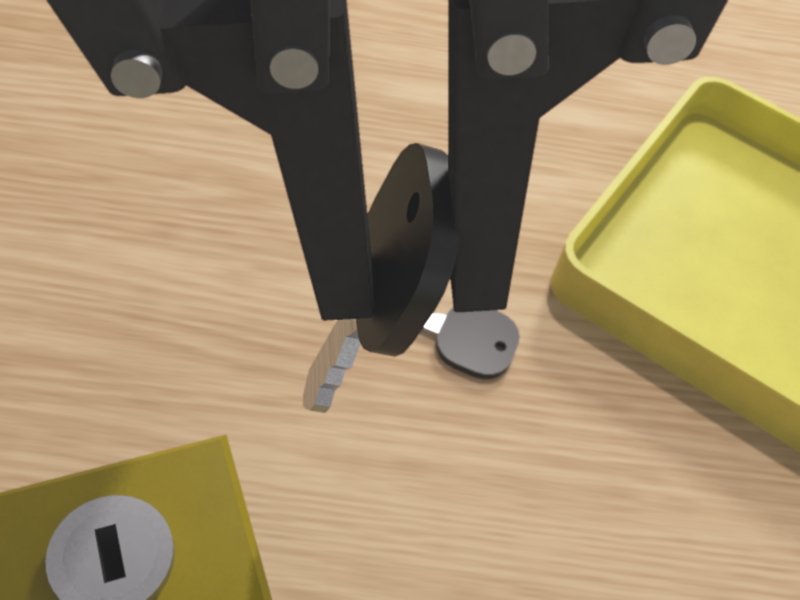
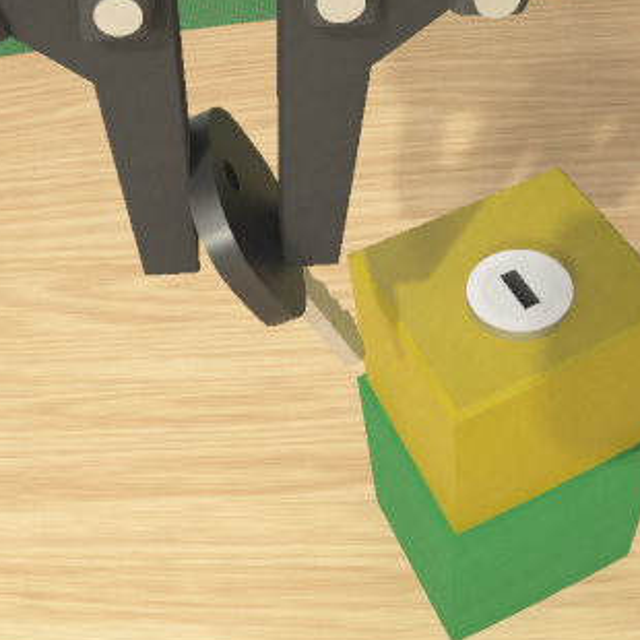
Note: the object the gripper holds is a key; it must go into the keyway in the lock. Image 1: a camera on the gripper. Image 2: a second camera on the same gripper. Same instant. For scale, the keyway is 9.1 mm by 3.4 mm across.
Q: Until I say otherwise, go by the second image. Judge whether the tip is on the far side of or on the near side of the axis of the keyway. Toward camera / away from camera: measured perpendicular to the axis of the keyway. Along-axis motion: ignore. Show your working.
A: The second image: tip at x=356, y=350, keyway at x=520, y=289
The first image: tip at x=310, y=402, keyway at x=110, y=553
Let g be the gap along the axis, d the offset away from the second image's camera, and s the offset to the right in the second image
s ≈ -27.5 mm
In the second image it looks -10.2 mm out along the axis: 0.65 g + 0.75 d + 0.09 s = -10.2
In the first image it looks 8.7 mm out along the axis: 0.37 g - 0.76 d + 0.54 s = 8.7
Solving: g = 15.3 mm, d = -23.5 mm
=> near side

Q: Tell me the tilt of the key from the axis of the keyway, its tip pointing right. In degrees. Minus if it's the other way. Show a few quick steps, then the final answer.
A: Tip at x=356, y=350
30 mm back along its center line: x=271, y=245
If it were straight, that would be at x=332, y=209
The difference has a component of 61.1 px left
At about 7.66 px/mm, that's 61.1 / 7.66 = 8.0 mm
Its top leans asin(8.0 / 30) = 15° that way, so its tip points right
=> 15

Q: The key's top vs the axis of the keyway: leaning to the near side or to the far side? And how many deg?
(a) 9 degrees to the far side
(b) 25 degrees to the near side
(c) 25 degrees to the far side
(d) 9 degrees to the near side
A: d

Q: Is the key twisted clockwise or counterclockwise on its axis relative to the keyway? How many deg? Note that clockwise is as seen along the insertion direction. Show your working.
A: Across its tip, its midline runs from x=348, y=352 to x=364, y=347
Matched to the keyway, that would run from x=349, y=354 to x=363, y=345
So it's rolled about 17° clockwise
=> clockwise, 17 degrees

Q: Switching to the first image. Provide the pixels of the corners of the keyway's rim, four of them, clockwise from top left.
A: x=94, y=529, x=115, y=523, x=126, y=577, x=104, y=583

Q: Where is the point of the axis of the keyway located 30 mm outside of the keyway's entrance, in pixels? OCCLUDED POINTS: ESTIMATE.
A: x=78, y=473

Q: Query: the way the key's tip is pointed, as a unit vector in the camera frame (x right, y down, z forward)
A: [-0.39, 0.62, 0.68]

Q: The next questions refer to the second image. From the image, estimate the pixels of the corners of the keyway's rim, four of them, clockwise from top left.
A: x=499, y=276, x=515, y=269, x=541, y=302, x=525, y=309

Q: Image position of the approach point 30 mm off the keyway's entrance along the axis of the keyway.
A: x=522, y=163

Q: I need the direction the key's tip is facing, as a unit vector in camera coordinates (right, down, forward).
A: [0.47, 0.52, 0.71]

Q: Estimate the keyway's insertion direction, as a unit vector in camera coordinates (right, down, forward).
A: [0.21, 0.68, 0.71]

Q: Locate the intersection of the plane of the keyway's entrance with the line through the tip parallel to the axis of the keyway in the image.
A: x=365, y=405

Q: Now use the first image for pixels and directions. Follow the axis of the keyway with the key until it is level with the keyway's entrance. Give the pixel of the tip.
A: x=307, y=445

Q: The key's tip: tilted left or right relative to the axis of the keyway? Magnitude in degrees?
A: left, 17 degrees

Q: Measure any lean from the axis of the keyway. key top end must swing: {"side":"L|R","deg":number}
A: {"side":"L","deg":17}

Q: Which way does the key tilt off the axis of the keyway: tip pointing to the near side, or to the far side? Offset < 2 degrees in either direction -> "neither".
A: near side

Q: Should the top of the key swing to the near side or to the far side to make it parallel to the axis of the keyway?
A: near side
